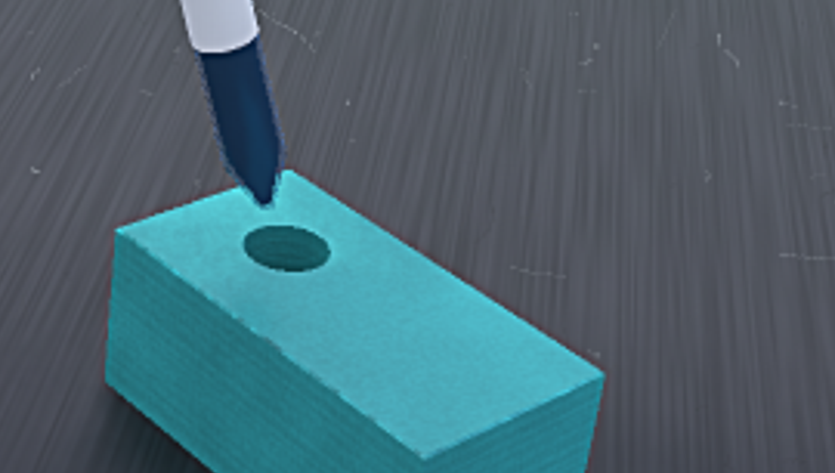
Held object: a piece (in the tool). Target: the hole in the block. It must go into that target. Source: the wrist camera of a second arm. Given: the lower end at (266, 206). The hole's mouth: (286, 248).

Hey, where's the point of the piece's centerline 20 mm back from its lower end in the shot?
(234, 74)
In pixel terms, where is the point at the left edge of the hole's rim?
(242, 242)
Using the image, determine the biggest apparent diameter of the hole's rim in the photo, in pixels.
88 px
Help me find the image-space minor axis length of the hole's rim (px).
46 px
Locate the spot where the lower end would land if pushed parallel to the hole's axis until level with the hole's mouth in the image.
(260, 257)
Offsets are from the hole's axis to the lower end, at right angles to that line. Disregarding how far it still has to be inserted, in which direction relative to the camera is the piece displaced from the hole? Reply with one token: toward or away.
toward
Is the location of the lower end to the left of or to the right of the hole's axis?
Left
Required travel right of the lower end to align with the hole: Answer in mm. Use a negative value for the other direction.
3.2
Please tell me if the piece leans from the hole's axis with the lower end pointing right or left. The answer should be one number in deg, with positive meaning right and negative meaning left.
17
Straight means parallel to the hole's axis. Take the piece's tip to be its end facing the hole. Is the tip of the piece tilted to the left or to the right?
The tip is tilted to the right.
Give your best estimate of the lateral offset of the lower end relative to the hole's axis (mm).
4.5 mm
